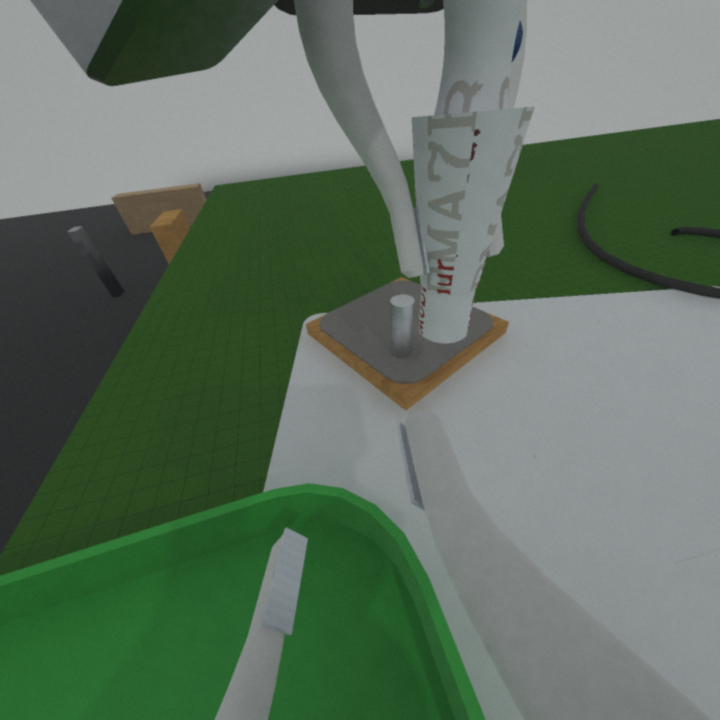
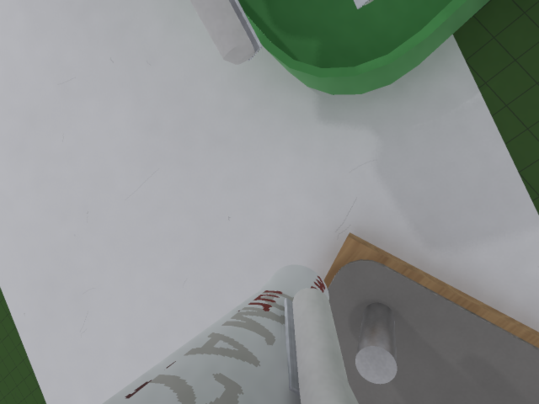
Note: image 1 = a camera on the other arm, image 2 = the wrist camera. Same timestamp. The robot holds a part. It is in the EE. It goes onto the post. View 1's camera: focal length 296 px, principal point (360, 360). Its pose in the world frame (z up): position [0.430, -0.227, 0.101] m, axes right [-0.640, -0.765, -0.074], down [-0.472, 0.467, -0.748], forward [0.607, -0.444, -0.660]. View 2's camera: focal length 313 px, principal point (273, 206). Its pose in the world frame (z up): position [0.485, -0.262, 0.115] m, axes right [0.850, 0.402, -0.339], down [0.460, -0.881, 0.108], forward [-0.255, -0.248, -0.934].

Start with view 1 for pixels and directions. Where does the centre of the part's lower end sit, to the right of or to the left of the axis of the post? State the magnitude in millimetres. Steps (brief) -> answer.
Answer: Leading end at (442, 330), post at (402, 300)
Gap along the axis ≈ 0.5 mm
Pushed straight on, it lands at (442, 331)
Its miss has a component of 41.9 px to the right
Scale that way ≈ 2.63 px/mm
Offset = 41.9 / 2.63 = 15.9 mm
Answer: right, 15.9 mm
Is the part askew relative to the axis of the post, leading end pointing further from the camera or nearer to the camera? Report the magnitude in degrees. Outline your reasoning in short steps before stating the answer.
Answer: If it were straight, the part would be seen about 55° from end-on
It's seen about 57° from end-on
Its tail end leans 57 - 55 = 2° further from the camera, so its leading end points nearer to the camera
Answer: nearer, 2°
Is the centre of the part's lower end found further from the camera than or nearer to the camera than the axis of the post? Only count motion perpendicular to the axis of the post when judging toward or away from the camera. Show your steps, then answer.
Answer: View 1: leading end at (442, 330), post at (402, 300)
View 2: leading end at (298, 294), post at (375, 365)
Let g be the gap along the axis, d the offset away from view 1's camera, and s the offset to the right in view 1
s ≈ 15.9 mm
In view 1 it looks -10.4 mm out along the axis: 0.86 g + 0.5 d - 0.04 s = -10.4
In view 2 it looks -13.0 mm out along the axis: 0.53 g + 0.82 d + 0.22 s = -13.0
Solving: g = 0.6 mm, d = -20.5 mm
Answer: nearer
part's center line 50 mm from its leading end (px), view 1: (463, 162)
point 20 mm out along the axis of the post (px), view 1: (403, 253)
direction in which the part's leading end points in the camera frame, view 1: [0.07, 0.78, 0.63]
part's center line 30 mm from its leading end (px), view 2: (255, 364)
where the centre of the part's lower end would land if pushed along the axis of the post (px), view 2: (298, 293)
